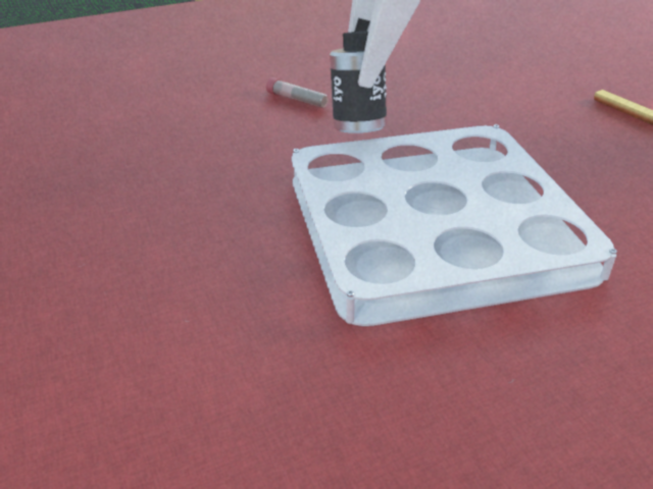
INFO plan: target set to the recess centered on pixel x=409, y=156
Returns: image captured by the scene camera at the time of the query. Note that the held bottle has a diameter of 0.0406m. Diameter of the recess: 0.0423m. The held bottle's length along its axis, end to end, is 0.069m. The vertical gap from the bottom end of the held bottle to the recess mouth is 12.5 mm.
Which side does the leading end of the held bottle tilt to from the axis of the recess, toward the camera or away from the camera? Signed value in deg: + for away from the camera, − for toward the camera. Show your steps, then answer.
If it were straight, the held bottle would be seen about 63° from end-on
It's seen about 77° from end-on
Its rear end leans 77 - 63 = 14° away from the camera, so its leading end points toward the camera
Answer: -14

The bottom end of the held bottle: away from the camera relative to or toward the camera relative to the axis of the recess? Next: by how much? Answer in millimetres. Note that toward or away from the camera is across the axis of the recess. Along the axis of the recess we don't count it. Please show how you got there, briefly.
Leading end at (360, 127), recess at (409, 156)
Gap along the axis ≈ 12.5 mm
Pushed straight in, it lands at (359, 141)
Its miss has a component of 13.0 px away from the camera
Scale that way ≈ 0.65 px/mm
Offset = 13.0 / 0.65 = 20.0 mm
Answer: Away, 20.0 mm

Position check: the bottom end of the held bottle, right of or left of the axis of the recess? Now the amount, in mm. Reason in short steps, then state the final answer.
Leading end at (360, 127), recess at (409, 156)
Gap along the axis ≈ 12.5 mm
Pushed straight in, it lands at (359, 141)
Its miss has a component of 50.3 px left
Scale that way ≈ 1.32 px/mm
Offset = 50.3 / 1.32 = 38.1 mm
Answer: Left, 38.1 mm

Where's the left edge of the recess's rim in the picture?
(381, 155)

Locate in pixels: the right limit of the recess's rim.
(437, 157)

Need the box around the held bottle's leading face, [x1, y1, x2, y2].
[336, 122, 384, 132]

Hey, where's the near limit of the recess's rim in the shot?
(409, 171)

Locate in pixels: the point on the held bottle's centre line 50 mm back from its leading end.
(357, 59)

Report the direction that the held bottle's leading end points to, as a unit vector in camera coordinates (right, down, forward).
[0.06, 0.92, 0.39]

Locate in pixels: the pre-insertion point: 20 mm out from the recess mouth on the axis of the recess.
(411, 132)
